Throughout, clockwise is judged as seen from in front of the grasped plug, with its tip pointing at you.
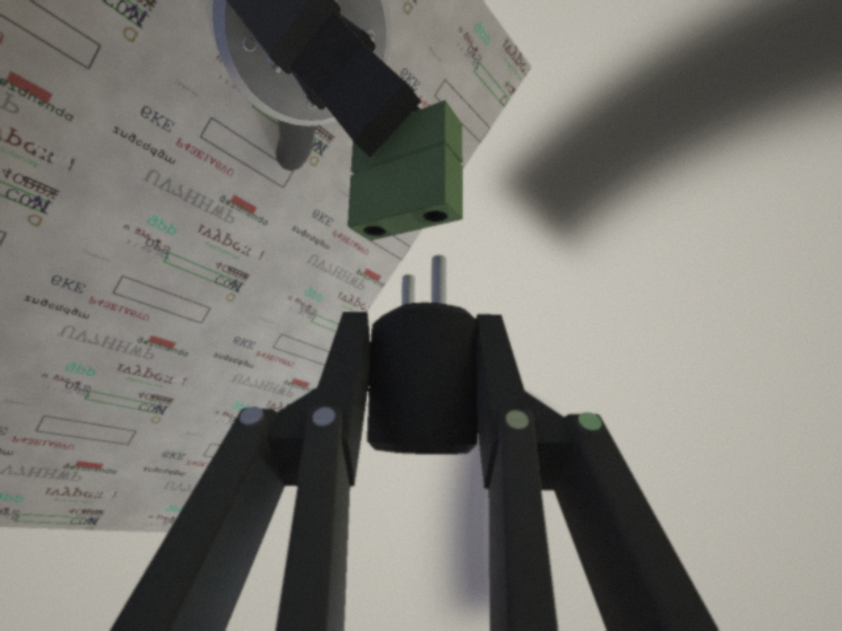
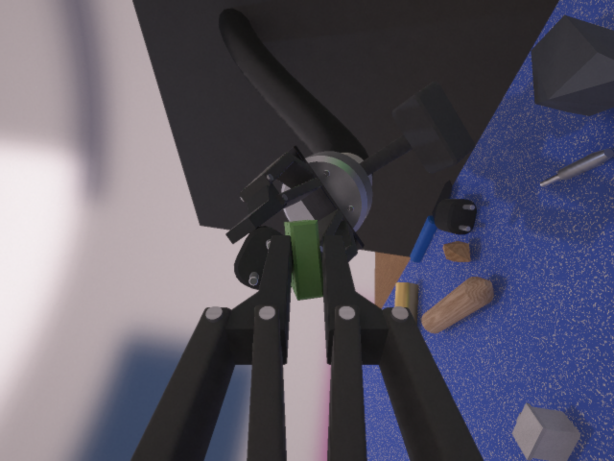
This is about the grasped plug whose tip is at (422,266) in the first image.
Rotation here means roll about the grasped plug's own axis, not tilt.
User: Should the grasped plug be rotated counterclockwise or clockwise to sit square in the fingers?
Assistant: clockwise

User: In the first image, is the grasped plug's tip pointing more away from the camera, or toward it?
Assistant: away
